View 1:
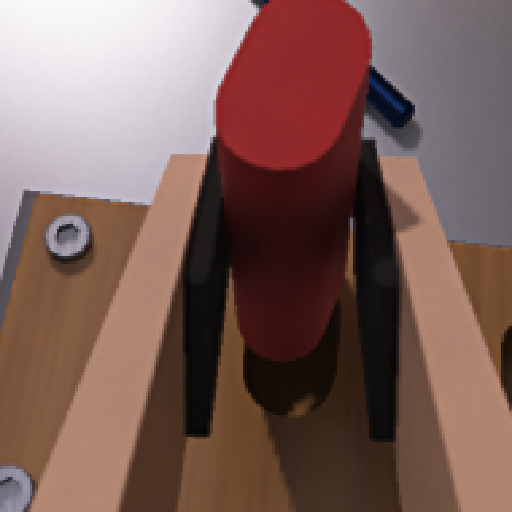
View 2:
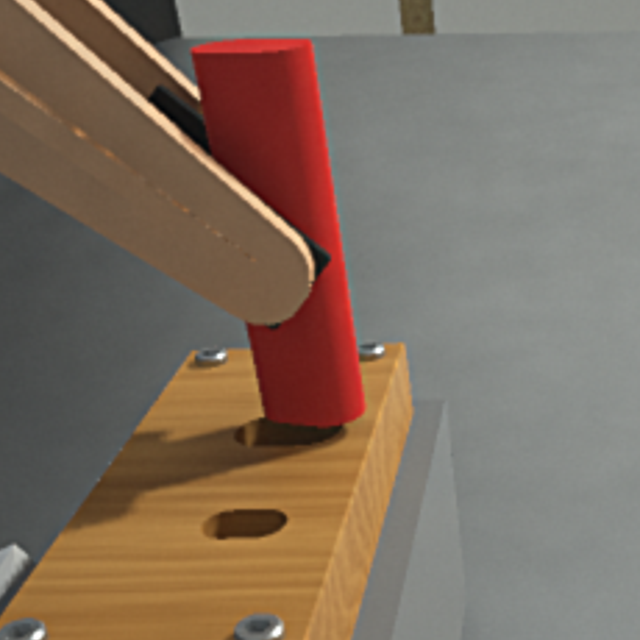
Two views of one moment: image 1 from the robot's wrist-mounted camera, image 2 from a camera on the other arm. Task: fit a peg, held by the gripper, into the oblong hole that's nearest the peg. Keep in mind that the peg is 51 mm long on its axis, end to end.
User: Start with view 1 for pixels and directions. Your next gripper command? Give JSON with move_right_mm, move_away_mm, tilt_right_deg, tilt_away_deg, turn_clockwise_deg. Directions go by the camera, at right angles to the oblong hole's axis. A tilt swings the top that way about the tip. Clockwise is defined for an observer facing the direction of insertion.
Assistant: {"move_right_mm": 0.1, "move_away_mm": -4.5, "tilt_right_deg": 0, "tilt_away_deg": 0, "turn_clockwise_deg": -16}

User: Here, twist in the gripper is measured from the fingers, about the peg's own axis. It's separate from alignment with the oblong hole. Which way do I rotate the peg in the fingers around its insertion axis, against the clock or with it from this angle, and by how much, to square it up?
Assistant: Against the clock, 21.6°

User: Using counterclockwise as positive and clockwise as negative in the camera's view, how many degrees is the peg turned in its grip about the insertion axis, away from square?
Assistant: -21.6°
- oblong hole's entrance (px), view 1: (291, 339)
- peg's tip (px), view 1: (291, 290)
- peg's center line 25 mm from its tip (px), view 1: (292, 205)
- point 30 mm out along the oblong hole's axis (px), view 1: (293, 244)
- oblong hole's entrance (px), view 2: (288, 430)
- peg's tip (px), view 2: (314, 409)
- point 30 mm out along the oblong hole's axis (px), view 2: (251, 236)
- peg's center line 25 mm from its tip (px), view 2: (286, 248)
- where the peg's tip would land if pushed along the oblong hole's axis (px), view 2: (317, 427)
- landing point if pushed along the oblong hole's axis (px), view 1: (291, 299)
